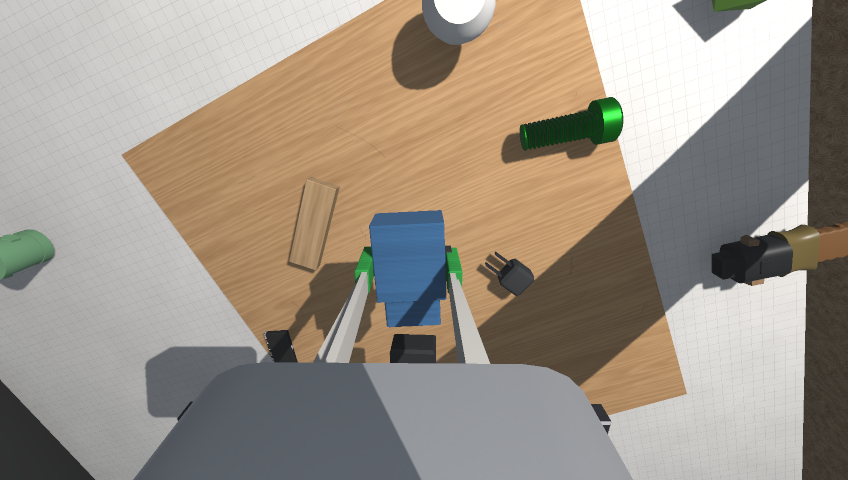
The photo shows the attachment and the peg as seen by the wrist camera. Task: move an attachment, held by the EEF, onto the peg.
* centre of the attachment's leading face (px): (414, 315)
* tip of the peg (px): (413, 341)
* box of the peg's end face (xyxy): [392, 333, 433, 350]
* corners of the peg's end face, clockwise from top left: (396, 333), (433, 334), (432, 350), (392, 348)
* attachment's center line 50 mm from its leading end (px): (408, 231)
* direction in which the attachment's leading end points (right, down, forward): [0.05, 0.95, 0.32]
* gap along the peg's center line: 12.2 mm
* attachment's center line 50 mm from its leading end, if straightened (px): (412, 232)
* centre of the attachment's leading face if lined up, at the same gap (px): (413, 323)

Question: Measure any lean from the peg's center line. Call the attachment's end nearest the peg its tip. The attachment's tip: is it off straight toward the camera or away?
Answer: Toward, by 2°.

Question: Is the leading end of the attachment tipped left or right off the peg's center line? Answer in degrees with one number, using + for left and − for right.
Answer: -2

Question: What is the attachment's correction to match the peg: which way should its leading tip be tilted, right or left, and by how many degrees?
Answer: Left, 2 degrees

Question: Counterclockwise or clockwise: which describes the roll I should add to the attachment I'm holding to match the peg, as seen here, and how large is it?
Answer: Clockwise, 4°.

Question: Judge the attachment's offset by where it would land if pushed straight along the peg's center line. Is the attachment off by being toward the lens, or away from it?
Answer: Away from the lens, 7.0 mm.

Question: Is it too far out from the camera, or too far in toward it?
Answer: Too far out from the camera, 7.0 mm.
